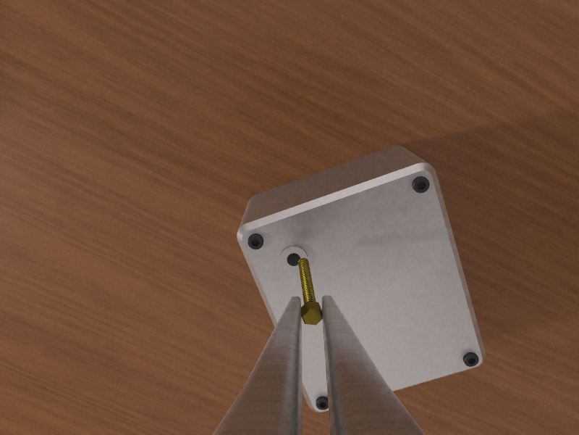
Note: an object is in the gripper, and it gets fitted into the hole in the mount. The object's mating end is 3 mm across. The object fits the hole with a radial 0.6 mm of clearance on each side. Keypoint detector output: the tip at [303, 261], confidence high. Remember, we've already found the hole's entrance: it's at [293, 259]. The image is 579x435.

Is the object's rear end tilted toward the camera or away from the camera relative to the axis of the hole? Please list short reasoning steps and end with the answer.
If it were straight, the object would be seen about 23° from end-on
It's seen about 33° from end-on
Its rear end leans 33 - 23 = 10° away from the camera, so its tip points toward the camera
So: Away

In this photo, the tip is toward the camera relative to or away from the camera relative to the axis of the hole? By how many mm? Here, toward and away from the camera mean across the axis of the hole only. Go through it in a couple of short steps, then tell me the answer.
Tip at [303, 261], hole at [293, 259]
Gap along the axis ≈ 6.4 mm
Pushed straight in, it lands at [302, 253]
Its miss has a component of 6.1 px toward the camera
Scale that way ≈ 3.14 px/mm
Offset = 6.1 / 3.14 = 1.9 mm
So: Toward, 1.9 mm

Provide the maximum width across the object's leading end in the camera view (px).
10 px

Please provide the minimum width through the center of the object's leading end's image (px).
9 px

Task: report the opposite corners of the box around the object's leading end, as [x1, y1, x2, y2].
[298, 257, 308, 266]

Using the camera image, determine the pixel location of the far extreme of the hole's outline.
[293, 266]

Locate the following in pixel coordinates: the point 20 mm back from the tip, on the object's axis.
[310, 307]

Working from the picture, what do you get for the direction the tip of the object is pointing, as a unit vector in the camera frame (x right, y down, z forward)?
[-0.06, -0.46, 0.89]

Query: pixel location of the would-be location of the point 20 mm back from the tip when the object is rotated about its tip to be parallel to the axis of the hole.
[304, 295]

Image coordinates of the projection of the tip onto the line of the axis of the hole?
[293, 268]
